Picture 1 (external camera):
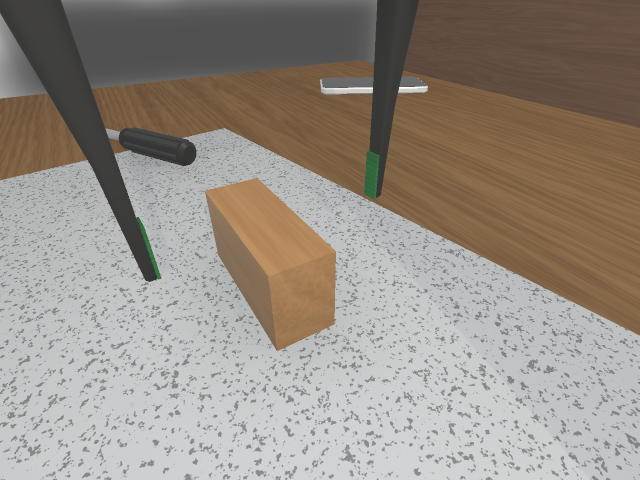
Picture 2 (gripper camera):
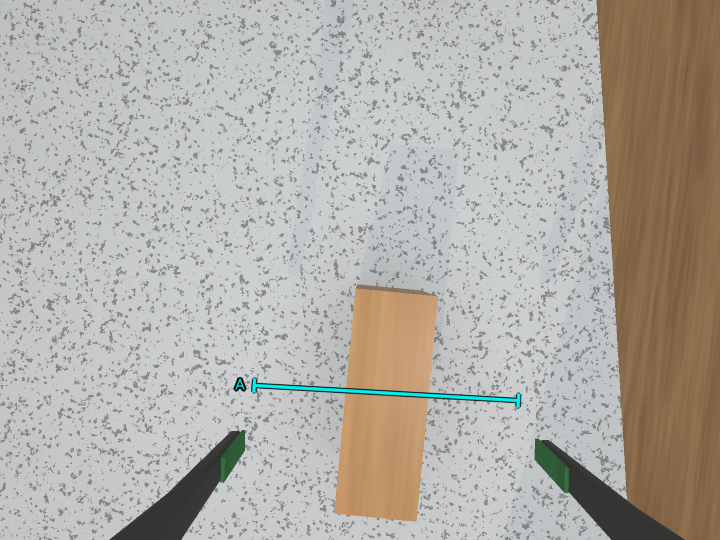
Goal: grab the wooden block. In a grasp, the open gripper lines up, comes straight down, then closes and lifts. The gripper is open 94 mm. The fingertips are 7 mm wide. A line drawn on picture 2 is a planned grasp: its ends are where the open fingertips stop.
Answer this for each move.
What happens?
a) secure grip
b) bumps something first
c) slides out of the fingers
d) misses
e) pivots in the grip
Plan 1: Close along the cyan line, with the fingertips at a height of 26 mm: a
